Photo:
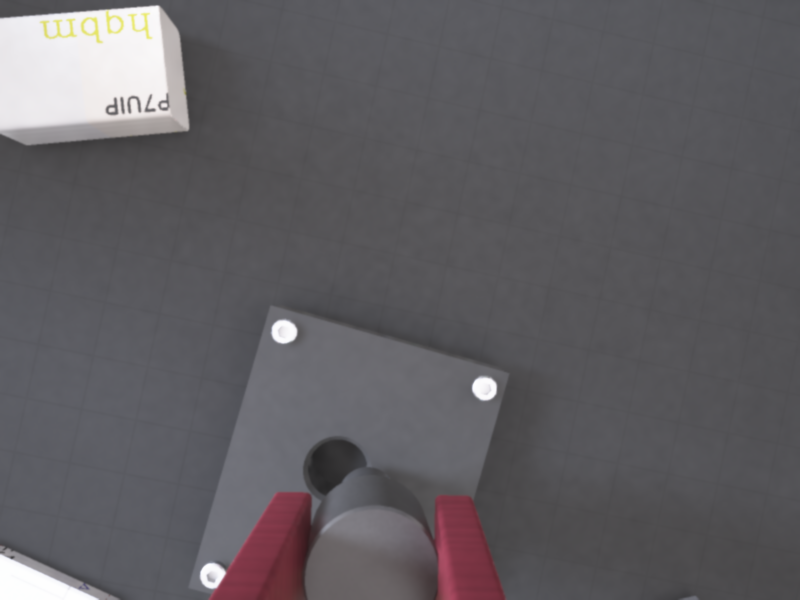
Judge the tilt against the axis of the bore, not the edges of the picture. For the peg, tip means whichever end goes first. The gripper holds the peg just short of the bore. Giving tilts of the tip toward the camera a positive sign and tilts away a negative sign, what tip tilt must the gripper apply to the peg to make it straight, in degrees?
+2°
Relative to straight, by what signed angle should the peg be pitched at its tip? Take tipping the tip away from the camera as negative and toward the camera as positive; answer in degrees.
+2°
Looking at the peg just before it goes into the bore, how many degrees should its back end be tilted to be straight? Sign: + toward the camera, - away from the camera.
-2°
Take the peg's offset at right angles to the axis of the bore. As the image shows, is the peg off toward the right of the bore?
Yes
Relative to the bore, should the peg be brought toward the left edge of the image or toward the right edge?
It should be brought toward the left edge.
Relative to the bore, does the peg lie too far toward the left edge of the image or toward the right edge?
It lies too far toward the right edge.
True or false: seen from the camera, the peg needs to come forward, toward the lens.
True
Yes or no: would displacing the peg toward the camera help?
Yes
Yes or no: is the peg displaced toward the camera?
No
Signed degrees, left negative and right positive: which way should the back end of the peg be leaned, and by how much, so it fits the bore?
-3°
